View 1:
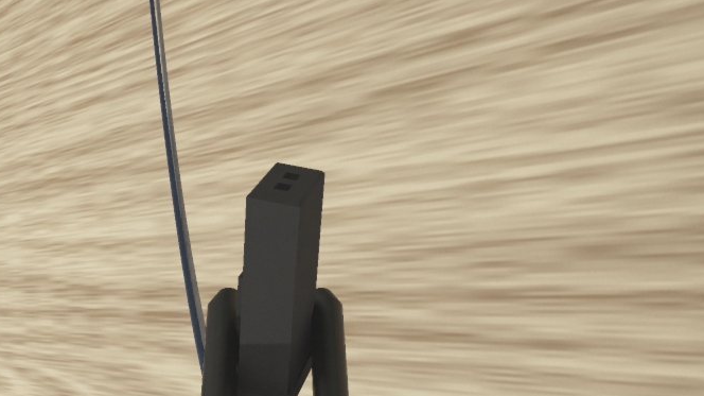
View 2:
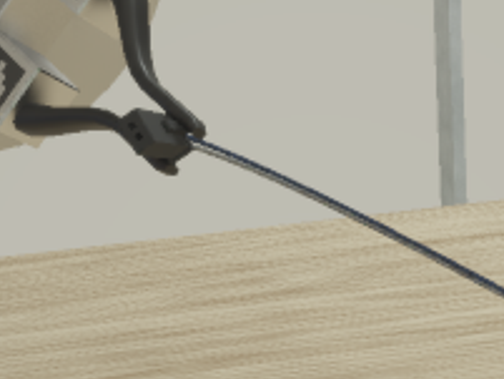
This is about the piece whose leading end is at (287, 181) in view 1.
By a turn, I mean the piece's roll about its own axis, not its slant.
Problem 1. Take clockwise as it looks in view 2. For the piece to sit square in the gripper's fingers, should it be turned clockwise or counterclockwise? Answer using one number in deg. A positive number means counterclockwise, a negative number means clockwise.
19
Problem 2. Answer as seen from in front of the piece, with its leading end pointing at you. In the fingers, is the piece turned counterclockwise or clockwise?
Clockwise
